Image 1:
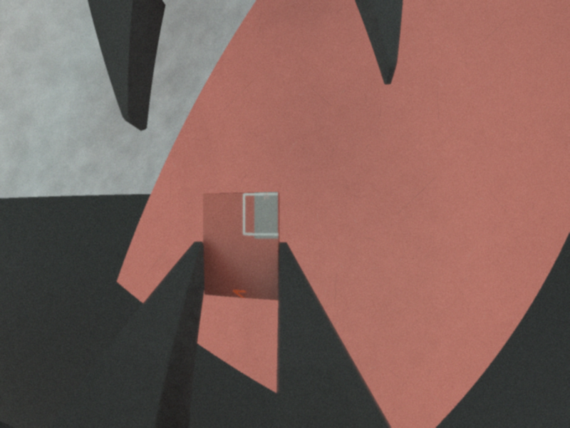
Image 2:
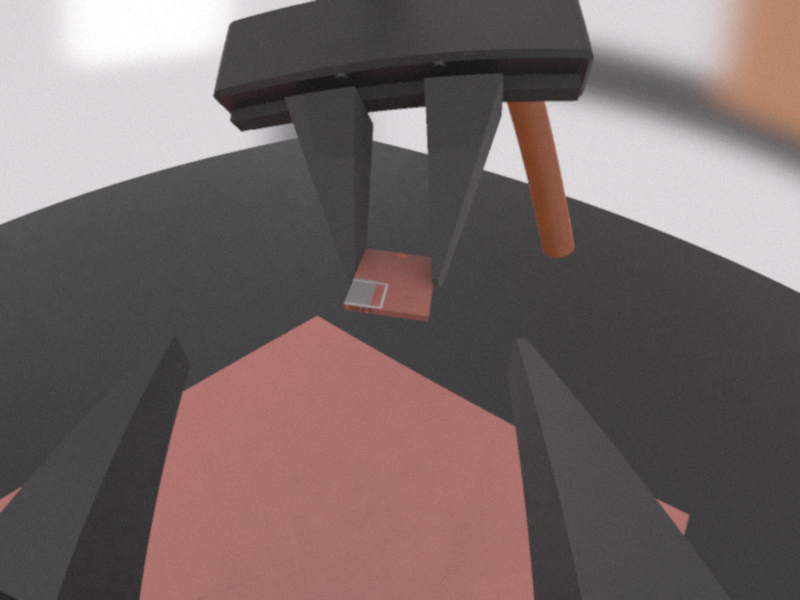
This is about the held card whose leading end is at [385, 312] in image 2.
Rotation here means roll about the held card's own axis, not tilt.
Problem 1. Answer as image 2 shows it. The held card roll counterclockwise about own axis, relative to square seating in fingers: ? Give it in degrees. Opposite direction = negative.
-12

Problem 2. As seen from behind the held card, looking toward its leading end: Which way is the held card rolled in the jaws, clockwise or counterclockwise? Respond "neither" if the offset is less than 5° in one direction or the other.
counterclockwise
